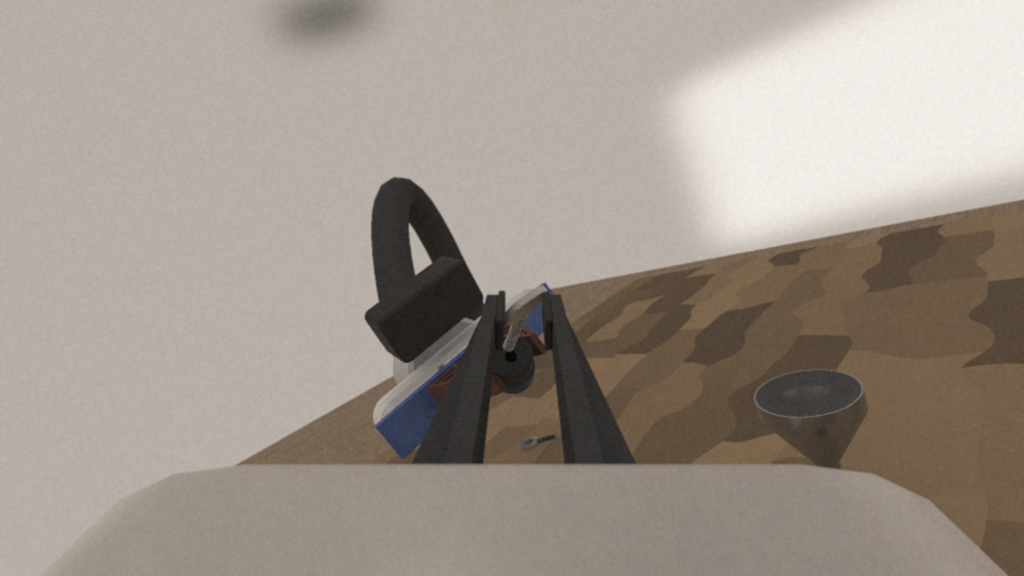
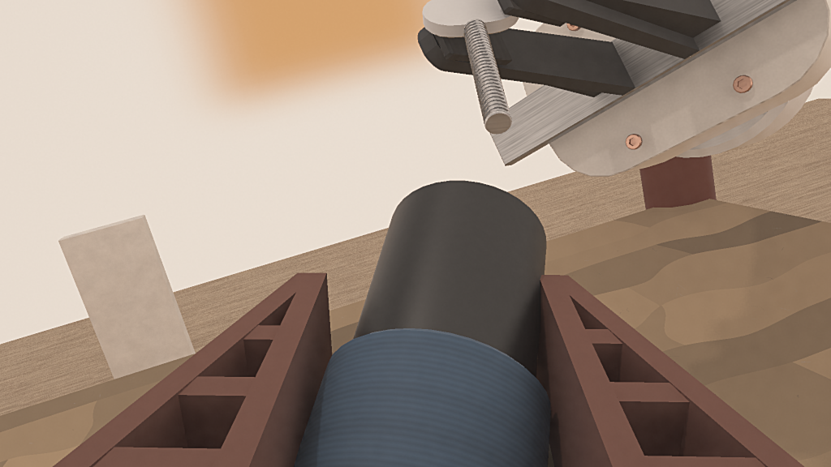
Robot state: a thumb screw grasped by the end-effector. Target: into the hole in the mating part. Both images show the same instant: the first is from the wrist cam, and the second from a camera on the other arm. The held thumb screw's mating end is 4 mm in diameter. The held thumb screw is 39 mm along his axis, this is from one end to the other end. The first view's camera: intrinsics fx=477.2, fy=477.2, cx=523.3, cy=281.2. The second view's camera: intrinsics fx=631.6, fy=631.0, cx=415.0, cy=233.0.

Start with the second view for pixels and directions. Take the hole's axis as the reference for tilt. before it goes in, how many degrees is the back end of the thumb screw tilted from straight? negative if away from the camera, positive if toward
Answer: -2°

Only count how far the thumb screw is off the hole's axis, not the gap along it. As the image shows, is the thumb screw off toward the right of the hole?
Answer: Yes

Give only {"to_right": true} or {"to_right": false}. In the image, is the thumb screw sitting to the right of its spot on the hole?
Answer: {"to_right": true}

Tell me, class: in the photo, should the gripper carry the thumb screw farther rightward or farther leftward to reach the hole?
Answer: It should carry it farther leftward.

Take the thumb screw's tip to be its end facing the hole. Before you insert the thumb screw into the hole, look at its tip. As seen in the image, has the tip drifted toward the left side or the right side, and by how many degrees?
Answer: The right side, 14 degrees
